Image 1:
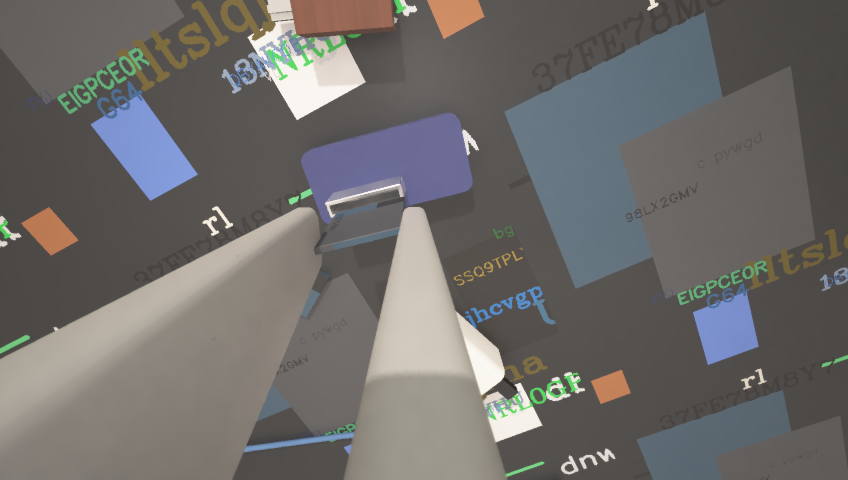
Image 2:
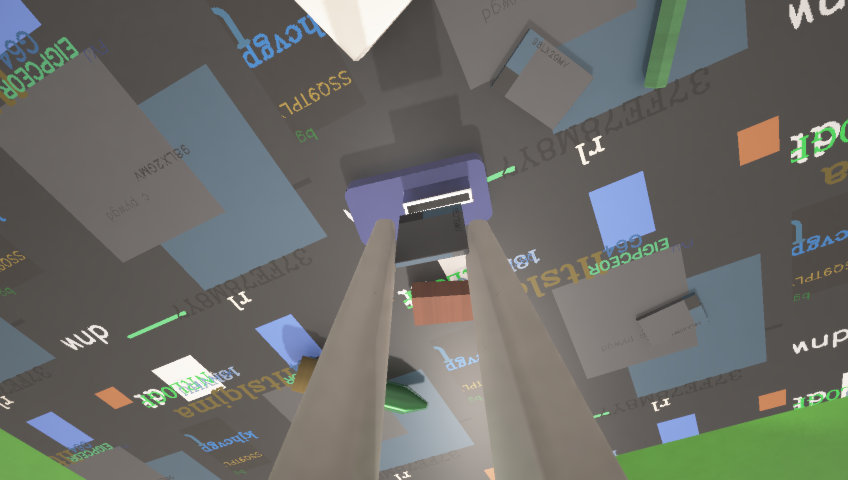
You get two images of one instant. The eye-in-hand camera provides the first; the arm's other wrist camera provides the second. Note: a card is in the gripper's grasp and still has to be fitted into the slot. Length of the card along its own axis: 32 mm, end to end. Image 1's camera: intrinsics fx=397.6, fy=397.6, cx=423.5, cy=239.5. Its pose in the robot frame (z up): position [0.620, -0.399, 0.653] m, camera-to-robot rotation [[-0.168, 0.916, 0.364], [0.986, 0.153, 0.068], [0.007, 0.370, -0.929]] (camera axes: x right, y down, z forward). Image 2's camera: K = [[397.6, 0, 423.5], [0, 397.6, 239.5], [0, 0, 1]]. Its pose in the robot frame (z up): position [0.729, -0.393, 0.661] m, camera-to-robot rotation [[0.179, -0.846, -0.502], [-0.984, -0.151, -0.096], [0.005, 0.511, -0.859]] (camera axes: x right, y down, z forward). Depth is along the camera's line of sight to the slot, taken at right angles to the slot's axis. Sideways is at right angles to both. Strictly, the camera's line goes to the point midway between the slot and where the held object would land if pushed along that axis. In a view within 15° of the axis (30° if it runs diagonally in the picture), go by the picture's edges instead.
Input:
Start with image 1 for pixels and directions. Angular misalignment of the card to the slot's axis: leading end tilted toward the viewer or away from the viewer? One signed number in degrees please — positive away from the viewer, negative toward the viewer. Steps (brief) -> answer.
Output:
If it were straight, the card would be seen about 18° from end-on
It's seen about 17° from end-on
Its back end leans 18 - 17 = 1° toward the viewer, so its leading end points away from the viewer
Final answer: 1
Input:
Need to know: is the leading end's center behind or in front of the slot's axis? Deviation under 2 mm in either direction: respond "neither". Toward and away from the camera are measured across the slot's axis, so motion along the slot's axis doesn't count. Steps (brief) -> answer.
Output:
Image 1: leading end at (370, 207), slot at (364, 201)
Image 2: leading end at (430, 211), slot at (438, 203)
Let g be the gap along the axis, d the offset away from image 1's camera, and s the offset to the right in image 1
s ≈ 2.8 mm
In image 1 it looks 0.9 mm out along the axis: 0.31 g + 0.95 d - 0.03 s = 0.9
In image 2 it looks 2.9 mm out along the axis: 0.43 g - 0.77 d - 0.47 s = 2.9
Solving: g = 7.4 mm, d = -1.4 mm
Final answer: neither
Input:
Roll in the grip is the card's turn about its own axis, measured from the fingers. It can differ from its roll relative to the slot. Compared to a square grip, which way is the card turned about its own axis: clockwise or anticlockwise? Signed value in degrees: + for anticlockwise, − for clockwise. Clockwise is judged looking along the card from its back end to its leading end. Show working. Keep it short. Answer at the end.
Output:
Across its leading end, its midline runs from (337, 216) to (405, 199)
Square in the fingers, that would run from (335, 207) to (406, 207)
So it's rolled about 14° anticlockwise
Final answer: 14
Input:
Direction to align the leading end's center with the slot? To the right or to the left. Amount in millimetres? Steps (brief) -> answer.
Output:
Leading end at (370, 207), slot at (364, 201)
Gap along the axis ≈ 7.3 mm
Pushed straight in, it lands at (373, 201)
Its miss has a component of 8.0 px to the right
Scale that way ≈ 2.86 px/mm
Offset = 8.0 / 2.86 = 2.8 mm
Final answer: left, 2.8 mm
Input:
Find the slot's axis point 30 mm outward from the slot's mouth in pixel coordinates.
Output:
(350, 231)
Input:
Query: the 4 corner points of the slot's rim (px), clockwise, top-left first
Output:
(329, 205), (397, 188), (400, 197), (332, 214)
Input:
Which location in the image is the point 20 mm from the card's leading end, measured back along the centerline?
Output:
(363, 226)
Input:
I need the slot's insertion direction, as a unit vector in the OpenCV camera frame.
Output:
[-0.01, -0.37, 0.93]
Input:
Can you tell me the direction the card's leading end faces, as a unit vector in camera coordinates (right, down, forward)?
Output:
[-0.02, -0.35, 0.94]
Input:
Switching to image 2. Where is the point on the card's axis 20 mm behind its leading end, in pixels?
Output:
(431, 238)
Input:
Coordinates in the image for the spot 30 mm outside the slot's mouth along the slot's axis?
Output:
(441, 241)
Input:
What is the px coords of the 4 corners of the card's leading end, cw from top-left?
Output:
(399, 215), (460, 202), (461, 207), (401, 220)
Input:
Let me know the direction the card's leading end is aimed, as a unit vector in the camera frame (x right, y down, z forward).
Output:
[0.00, -0.53, 0.85]
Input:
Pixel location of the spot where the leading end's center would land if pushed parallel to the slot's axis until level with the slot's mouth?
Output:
(430, 203)
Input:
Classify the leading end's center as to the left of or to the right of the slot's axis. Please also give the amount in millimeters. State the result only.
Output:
left, 3.1 mm
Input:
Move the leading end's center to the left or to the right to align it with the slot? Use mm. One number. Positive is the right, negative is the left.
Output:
3.1
